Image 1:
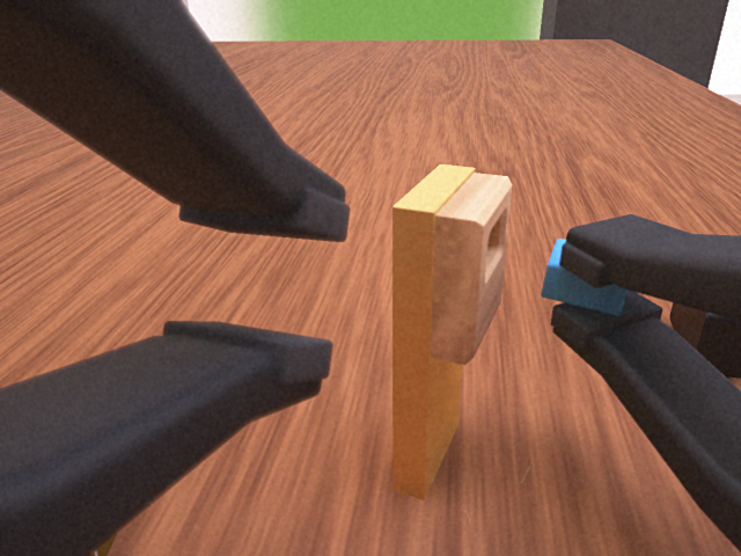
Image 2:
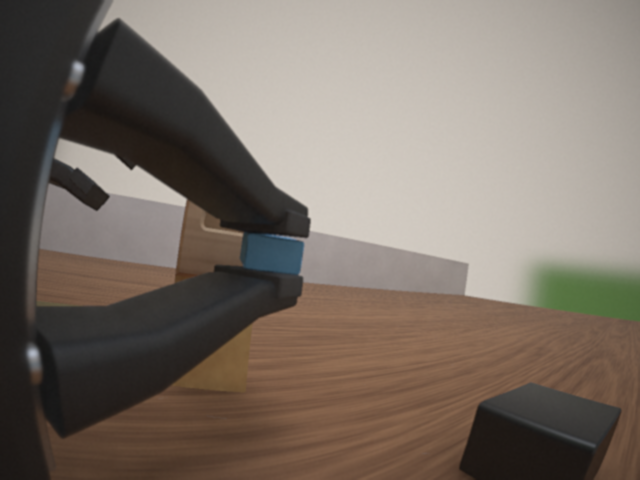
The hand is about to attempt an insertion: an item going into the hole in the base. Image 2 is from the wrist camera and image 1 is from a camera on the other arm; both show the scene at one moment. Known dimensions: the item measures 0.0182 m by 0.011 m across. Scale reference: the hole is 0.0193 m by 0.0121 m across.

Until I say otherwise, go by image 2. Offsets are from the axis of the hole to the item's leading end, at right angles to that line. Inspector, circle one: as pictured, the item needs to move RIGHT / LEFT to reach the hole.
Left
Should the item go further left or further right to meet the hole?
left
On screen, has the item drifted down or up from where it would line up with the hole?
Down
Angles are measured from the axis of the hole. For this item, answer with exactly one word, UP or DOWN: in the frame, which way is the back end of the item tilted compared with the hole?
DOWN
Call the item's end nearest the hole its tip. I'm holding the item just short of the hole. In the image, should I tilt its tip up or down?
Down
